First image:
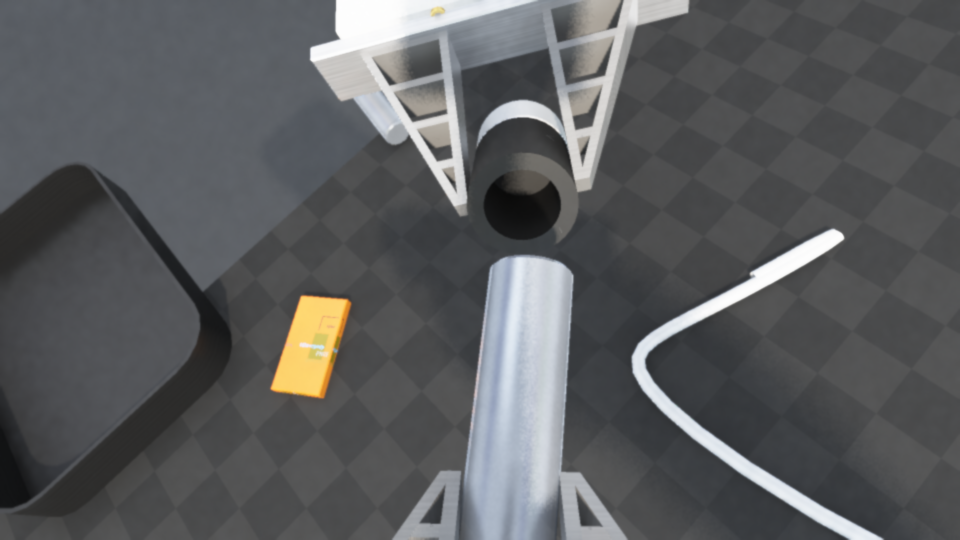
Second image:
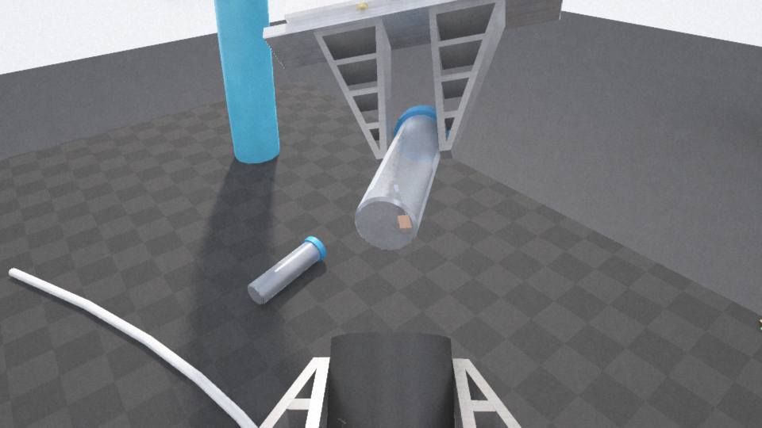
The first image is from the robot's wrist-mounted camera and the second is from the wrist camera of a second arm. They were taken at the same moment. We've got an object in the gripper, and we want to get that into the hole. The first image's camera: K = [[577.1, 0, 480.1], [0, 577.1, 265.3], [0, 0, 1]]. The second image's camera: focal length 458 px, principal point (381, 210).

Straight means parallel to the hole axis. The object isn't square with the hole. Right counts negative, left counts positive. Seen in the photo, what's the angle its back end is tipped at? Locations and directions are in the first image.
6°
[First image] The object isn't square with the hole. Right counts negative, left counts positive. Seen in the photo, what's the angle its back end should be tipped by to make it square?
-6°
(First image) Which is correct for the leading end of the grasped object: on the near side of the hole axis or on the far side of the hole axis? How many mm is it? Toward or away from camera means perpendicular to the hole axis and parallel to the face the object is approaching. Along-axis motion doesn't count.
far side, 1.2 mm
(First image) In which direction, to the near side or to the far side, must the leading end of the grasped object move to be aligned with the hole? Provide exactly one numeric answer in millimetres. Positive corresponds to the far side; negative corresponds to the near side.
-1.2
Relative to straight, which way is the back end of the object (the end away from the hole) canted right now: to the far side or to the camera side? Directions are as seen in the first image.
Far side
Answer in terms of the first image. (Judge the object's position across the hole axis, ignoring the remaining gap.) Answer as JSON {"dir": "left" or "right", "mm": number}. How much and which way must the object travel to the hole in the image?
{"dir": "left", "mm": 2.0}
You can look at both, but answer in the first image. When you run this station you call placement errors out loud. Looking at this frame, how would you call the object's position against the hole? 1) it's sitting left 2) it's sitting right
2
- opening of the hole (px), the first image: (522, 206)
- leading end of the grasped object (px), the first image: (531, 270)
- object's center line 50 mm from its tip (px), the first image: (509, 505)
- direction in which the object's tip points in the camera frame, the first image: [0.12, -0.92, 0.38]
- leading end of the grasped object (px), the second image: (385, 226)
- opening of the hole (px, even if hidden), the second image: (390, 340)
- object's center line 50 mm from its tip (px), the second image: (415, 152)
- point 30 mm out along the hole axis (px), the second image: (391, 231)
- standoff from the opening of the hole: 32.1 mm
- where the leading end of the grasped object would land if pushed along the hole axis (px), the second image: (384, 340)
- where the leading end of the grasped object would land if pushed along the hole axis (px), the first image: (529, 209)
